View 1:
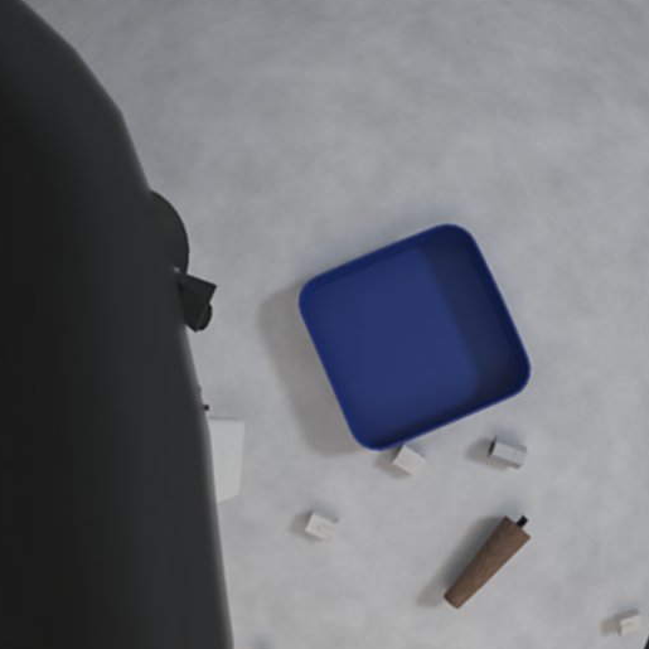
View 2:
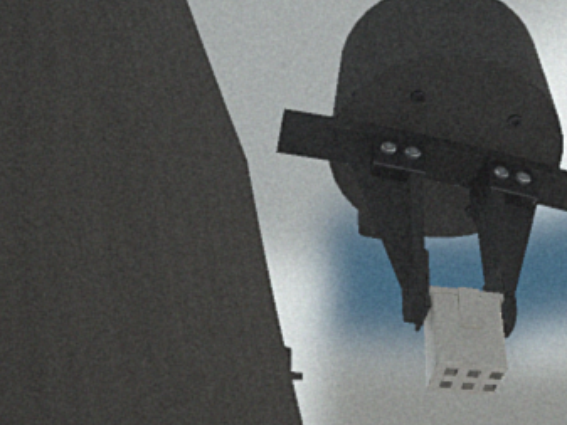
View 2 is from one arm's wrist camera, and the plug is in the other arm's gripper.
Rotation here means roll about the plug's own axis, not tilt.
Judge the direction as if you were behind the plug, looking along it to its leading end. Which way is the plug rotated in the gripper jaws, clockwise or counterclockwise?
clockwise

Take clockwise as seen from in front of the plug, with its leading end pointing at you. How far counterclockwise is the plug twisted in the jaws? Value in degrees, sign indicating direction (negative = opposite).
5

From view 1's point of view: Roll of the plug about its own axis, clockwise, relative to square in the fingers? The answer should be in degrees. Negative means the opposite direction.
5

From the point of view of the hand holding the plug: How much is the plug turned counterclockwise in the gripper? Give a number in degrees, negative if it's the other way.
-5
